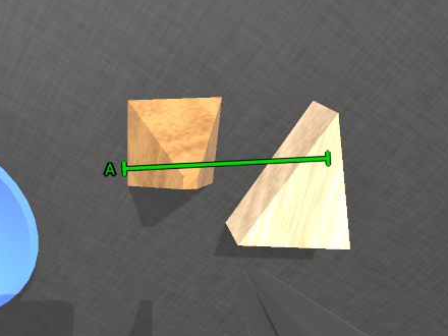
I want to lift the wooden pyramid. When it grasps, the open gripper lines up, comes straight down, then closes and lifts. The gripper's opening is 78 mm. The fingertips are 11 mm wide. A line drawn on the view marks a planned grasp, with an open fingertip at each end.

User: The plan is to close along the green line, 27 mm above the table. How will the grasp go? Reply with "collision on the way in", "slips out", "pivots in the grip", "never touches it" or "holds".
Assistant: holds
